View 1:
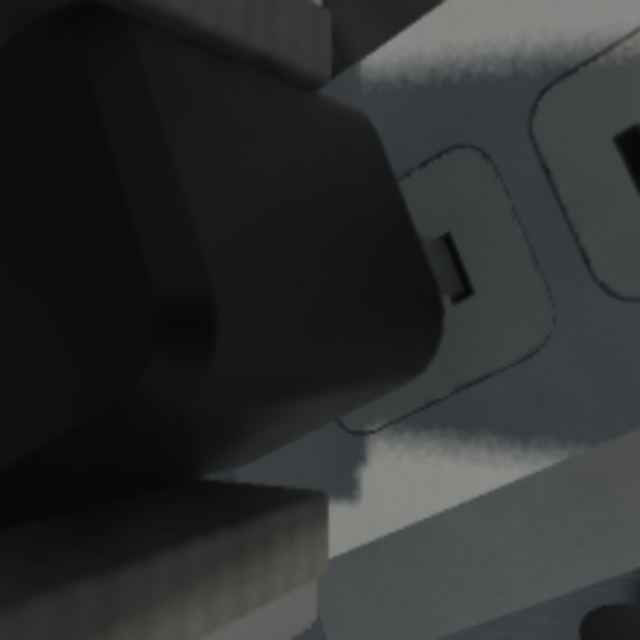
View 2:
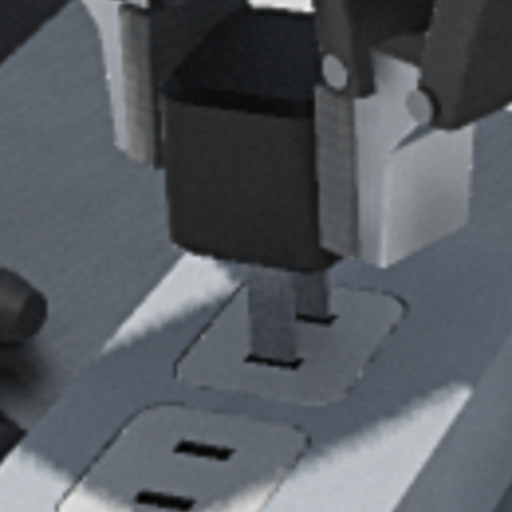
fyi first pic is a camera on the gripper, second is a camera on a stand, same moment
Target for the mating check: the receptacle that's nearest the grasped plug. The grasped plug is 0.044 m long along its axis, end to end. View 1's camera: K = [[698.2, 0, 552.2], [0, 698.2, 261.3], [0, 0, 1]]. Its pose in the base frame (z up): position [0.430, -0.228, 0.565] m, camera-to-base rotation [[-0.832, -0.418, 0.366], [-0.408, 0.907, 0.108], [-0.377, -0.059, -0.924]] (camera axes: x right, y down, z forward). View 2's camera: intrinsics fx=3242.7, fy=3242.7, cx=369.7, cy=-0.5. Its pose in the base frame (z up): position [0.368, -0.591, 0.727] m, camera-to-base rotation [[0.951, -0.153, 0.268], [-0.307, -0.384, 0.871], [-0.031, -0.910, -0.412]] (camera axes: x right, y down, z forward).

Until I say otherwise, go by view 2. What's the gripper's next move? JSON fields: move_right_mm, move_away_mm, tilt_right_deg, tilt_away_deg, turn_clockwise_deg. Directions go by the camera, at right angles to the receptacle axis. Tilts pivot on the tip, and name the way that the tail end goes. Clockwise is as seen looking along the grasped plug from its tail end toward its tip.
{"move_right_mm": 0.0, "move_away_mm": 0.0, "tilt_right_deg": 0, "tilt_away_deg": 0, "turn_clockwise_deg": 0}
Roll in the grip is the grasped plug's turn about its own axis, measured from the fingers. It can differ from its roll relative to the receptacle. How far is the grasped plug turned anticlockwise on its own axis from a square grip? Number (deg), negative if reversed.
24
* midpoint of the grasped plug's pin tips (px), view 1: (407, 292)
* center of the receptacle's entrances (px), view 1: (408, 292)
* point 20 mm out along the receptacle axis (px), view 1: (281, 288)
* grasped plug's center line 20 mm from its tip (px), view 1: (280, 288)
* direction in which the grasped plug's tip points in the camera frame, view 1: [0.38, 0.06, 0.92]
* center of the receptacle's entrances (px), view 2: (291, 338)
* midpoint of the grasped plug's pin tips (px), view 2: (291, 336)
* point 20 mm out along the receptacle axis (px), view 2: (285, 212)
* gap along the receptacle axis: 0 mm
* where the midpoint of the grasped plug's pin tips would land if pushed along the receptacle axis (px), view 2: (291, 337)
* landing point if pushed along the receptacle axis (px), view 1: (408, 292)
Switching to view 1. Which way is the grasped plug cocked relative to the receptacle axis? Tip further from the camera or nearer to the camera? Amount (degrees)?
0°
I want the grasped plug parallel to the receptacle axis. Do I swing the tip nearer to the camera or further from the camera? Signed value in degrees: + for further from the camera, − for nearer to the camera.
0
